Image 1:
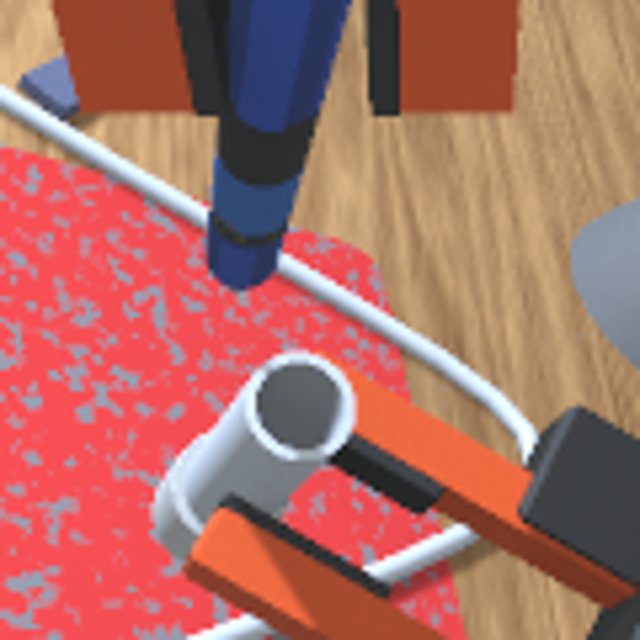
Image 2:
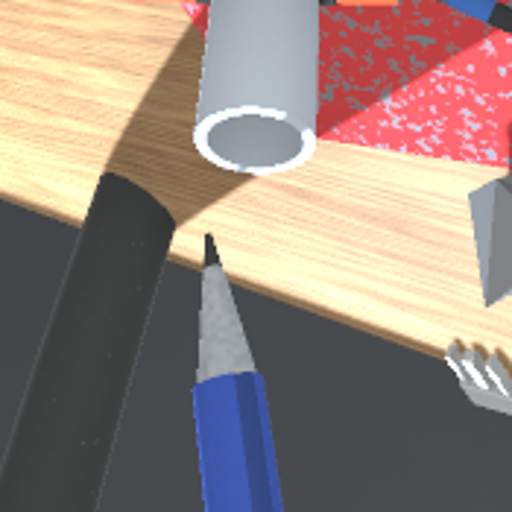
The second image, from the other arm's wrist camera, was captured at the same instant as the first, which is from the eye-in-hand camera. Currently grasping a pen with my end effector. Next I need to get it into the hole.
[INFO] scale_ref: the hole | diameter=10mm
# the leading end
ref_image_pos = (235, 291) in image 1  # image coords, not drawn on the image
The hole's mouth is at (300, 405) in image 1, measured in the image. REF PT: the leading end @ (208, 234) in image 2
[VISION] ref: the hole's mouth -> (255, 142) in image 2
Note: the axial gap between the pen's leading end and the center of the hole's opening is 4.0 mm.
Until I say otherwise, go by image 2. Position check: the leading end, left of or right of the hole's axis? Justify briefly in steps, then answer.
Leading end at (208, 234), hole at (255, 142)
Gap along the axis ≈ 4.0 mm
Pushed straight in, it lands at (211, 202)
Its miss has a component of 37.7 px left
Scale that way ≈ 9.3 px/mm
Offset = 37.7 / 9.3 = 4.1 mm
Final answer: left
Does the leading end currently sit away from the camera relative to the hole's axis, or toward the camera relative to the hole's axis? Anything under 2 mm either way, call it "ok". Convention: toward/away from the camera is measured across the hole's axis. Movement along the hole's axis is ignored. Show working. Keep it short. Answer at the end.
Image 2: leading end at (208, 234), hole at (255, 142)
Image 1: leading end at (235, 291), hole at (300, 405)
Let g be the gap along the axis, d the offset away from image 2's camera, and s the offset to the right in image 2
s ≈ -4.1 mm
In image 2 it looks 10.5 mm out along the axis: 0.84 g + 0.54 d + 0.01 s = 10.5
In image 1 it looks -13.5 mm across the axis (right is positive): -1.0 d + 0.03 s = -13.5
Solving: g = 3.9 mm, d = 13.4 mm
Final answer: away
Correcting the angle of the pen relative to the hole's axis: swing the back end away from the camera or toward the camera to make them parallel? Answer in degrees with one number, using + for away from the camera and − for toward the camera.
-3
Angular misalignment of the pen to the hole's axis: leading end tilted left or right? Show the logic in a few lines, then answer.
Leading end at (208, 234)
20 mm back along its center line: (232, 418)
If it were straight, that would be at (189, 418)
The difference has a component of 42.8 px right
At about 10.23 px/mm, that's 42.8 / 10.23 = 4.2 mm
Its back end leans asin(4.2 / 20) = 12° that way, so its leading end points left
Final answer: left
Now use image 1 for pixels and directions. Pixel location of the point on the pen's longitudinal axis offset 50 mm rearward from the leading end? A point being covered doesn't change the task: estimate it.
(261, 153)
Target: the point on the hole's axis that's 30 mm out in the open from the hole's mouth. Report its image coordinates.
(378, 315)
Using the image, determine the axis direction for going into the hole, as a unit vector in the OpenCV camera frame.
[-0.32, 0.37, 0.87]
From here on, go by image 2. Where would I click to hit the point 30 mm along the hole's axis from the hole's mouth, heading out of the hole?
(232, 447)
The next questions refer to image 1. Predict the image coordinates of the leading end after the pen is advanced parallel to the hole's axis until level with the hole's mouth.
(227, 303)
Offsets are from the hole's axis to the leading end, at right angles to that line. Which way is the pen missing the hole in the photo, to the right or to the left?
It's missing it to the left.
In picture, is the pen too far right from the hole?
No
